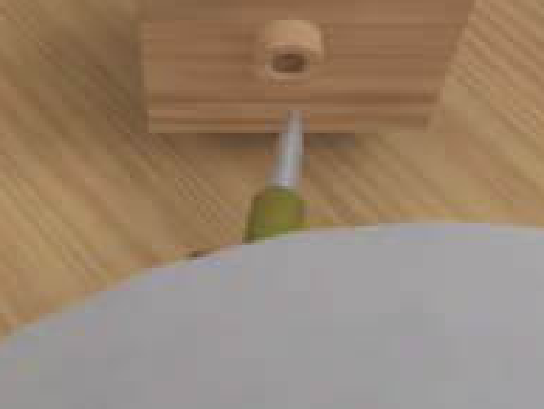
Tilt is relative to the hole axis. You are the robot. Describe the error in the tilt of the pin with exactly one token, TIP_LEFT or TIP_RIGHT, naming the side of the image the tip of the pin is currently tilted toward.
TIP_RIGHT
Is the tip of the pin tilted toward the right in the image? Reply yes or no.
yes
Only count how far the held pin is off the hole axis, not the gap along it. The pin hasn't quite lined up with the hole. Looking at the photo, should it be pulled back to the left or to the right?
It should be pulled back to the left.
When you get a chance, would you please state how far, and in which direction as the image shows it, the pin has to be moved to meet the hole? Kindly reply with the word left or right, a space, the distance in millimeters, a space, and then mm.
left 1.1 mm
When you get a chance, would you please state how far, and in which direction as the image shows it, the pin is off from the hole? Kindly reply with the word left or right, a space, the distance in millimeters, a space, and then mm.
right 1.1 mm
